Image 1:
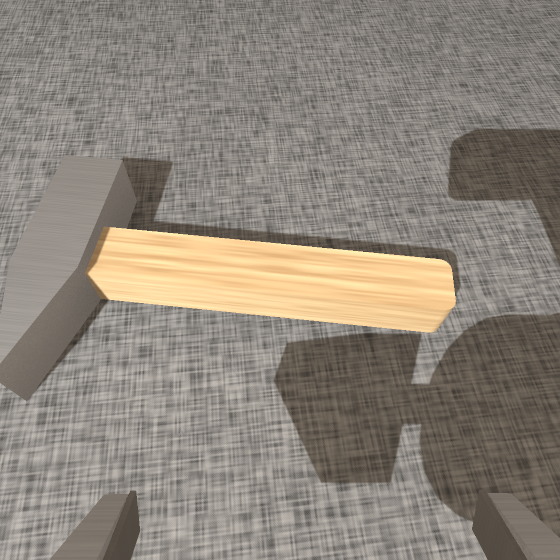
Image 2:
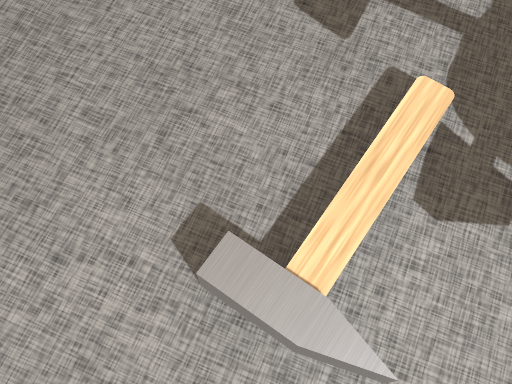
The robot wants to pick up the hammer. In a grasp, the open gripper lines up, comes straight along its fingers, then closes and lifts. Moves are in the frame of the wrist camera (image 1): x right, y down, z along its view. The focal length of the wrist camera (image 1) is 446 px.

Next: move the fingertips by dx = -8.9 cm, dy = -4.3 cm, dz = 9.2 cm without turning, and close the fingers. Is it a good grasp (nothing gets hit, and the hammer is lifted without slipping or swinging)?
No.

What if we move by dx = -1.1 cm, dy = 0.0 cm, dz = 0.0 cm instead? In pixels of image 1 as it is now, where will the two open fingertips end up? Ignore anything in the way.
(95, 510) and (431, 509)

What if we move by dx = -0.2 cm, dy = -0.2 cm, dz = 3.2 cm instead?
(164, 450) and (425, 450)

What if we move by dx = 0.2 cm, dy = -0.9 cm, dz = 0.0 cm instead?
(145, 474) and (481, 474)

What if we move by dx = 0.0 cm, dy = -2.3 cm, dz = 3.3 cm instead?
(171, 383) and (430, 384)
